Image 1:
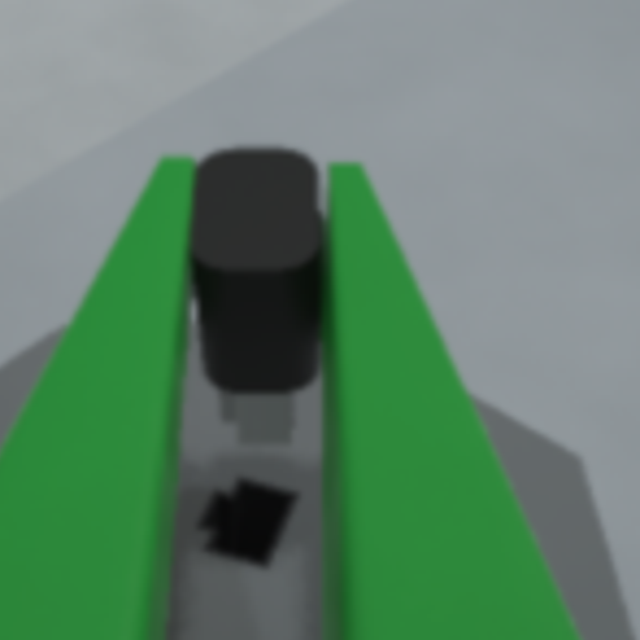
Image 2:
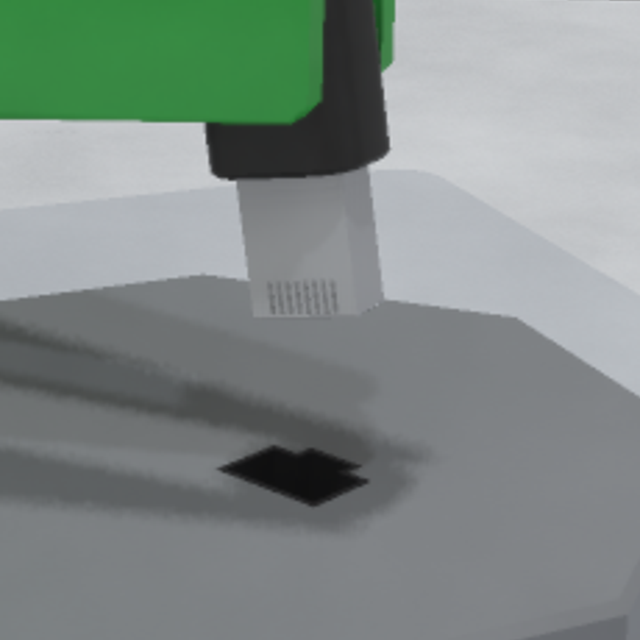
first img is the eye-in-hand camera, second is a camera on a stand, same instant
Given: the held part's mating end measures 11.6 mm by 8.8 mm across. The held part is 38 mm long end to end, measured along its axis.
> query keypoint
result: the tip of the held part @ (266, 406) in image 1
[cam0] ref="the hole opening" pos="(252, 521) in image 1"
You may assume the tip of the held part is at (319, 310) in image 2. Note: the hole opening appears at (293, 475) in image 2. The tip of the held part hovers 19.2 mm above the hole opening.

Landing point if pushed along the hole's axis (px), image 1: (261, 504)
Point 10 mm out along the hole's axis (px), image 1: (254, 472)
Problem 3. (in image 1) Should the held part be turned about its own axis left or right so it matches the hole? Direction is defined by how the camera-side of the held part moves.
Left
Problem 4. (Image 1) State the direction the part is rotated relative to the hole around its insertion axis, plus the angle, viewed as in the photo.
counterclockwise, 17.4°
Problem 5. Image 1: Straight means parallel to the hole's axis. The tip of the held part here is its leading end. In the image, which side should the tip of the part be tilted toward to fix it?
Left
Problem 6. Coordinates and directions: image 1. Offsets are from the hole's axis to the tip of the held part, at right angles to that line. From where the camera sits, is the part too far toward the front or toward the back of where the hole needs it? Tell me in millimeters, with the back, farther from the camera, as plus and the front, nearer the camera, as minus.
+3.0 mm
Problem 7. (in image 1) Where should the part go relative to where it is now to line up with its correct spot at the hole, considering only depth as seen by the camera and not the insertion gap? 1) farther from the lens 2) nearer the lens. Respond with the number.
2
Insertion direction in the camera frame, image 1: [-0.03, 0.85, 0.52]
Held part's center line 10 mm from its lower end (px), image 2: (307, 214)
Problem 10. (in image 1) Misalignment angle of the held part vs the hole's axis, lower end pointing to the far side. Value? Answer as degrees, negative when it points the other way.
10.7
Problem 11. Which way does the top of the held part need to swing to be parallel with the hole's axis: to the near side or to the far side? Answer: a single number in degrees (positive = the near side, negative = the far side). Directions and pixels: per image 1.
-10.7
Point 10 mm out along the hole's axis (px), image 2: (295, 386)
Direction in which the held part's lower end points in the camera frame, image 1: [0.03, 0.75, 0.67]
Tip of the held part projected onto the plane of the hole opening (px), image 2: (314, 484)
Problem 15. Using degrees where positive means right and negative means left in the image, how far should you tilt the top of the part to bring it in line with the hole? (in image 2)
8.2°
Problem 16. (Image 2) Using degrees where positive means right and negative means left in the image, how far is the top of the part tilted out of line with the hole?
-8.2°
